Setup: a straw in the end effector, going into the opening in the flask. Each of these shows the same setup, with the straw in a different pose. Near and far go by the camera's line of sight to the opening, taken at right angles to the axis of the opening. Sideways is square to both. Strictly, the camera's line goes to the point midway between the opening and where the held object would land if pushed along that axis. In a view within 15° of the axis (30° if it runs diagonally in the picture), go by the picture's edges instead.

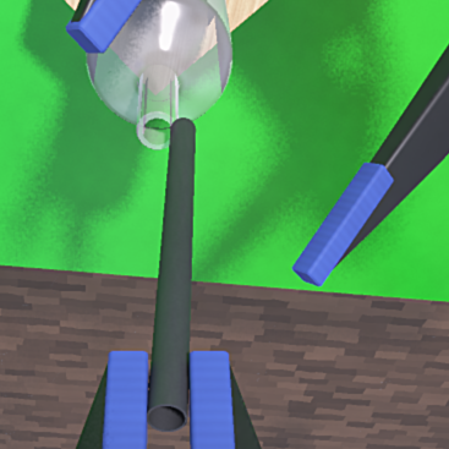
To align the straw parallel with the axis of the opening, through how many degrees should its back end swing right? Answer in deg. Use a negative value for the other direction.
2

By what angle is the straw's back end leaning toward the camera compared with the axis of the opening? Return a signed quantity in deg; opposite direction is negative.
4

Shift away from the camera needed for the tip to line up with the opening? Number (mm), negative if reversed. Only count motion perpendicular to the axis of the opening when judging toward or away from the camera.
0.9
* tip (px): (183, 129)
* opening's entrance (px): (157, 131)

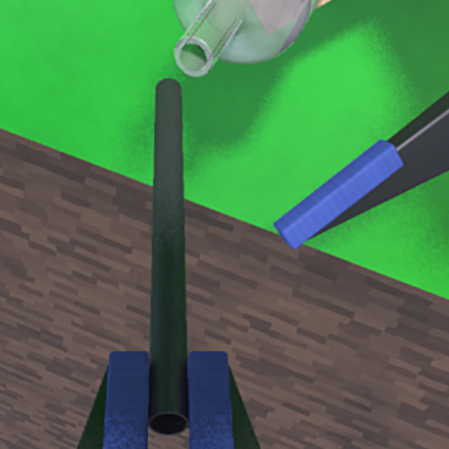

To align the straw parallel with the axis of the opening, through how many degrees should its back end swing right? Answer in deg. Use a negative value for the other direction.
-18

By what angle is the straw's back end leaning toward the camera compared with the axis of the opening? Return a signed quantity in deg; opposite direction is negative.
11

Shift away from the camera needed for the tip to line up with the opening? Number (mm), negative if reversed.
0.1
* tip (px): (168, 90)
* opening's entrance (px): (193, 57)

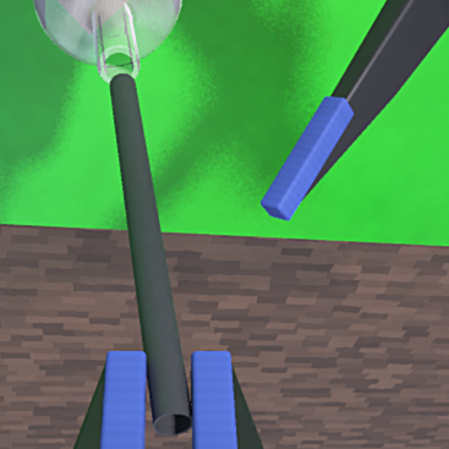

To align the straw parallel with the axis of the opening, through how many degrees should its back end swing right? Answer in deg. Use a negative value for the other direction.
0

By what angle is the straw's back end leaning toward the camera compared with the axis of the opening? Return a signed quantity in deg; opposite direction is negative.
-1

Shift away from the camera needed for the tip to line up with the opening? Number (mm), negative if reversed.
0.4
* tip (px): (122, 85)
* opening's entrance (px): (118, 66)

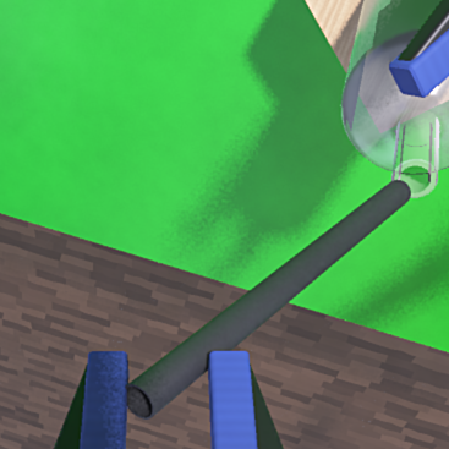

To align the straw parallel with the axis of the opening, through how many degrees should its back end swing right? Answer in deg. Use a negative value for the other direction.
21

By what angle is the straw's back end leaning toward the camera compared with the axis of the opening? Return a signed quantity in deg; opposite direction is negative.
11

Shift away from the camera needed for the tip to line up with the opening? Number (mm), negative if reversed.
-2.3
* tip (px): (398, 192)
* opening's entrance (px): (414, 179)

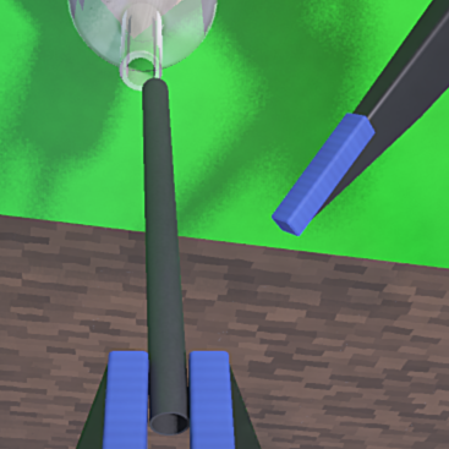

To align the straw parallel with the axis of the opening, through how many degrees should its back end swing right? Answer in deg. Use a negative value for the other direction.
-1

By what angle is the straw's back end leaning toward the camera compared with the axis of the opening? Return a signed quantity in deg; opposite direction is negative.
0
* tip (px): (155, 90)
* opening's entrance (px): (140, 71)

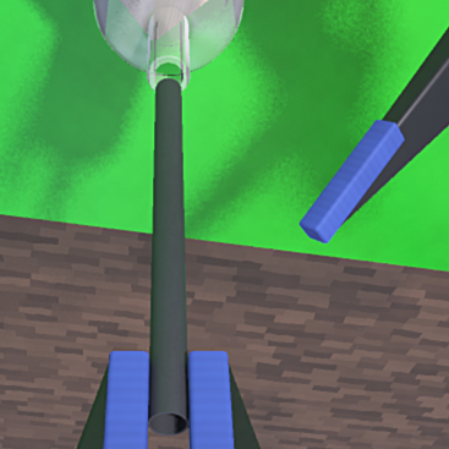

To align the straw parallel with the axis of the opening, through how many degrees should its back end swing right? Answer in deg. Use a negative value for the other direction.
0

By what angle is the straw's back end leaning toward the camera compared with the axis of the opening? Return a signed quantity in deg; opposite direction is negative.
0

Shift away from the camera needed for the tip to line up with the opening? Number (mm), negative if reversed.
0.0
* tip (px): (168, 90)
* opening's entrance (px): (168, 76)
